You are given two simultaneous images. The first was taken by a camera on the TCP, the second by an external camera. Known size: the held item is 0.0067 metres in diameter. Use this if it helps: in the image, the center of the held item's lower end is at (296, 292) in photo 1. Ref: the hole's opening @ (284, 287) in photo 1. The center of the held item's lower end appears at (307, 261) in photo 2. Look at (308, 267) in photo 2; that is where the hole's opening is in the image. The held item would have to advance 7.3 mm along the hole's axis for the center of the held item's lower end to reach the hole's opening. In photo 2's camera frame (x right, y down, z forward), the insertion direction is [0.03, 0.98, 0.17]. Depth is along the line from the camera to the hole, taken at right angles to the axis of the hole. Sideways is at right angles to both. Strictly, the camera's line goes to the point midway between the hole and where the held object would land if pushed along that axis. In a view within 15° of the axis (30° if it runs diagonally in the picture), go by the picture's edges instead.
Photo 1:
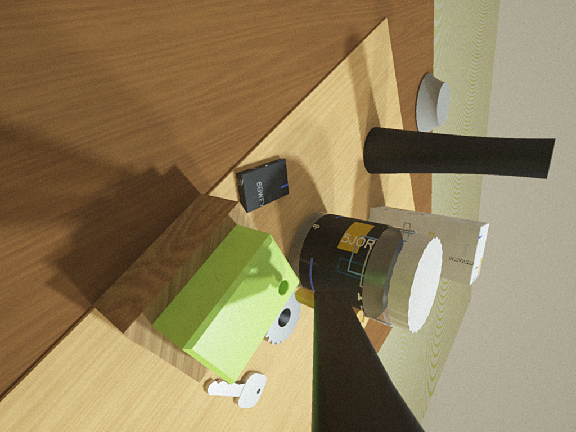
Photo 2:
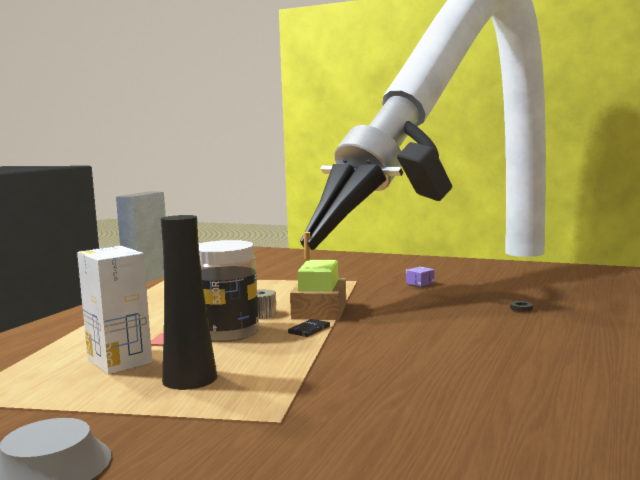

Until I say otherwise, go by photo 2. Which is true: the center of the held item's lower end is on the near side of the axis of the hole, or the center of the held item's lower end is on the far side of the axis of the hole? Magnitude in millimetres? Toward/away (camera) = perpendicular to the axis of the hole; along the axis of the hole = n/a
0.0 mm
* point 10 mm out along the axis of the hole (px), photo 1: (301, 294)
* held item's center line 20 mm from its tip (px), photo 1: (335, 309)
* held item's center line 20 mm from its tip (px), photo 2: (307, 242)
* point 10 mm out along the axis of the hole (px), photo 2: (307, 258)
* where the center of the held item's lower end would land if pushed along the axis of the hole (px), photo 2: (308, 267)
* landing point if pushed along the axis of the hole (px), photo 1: (284, 287)
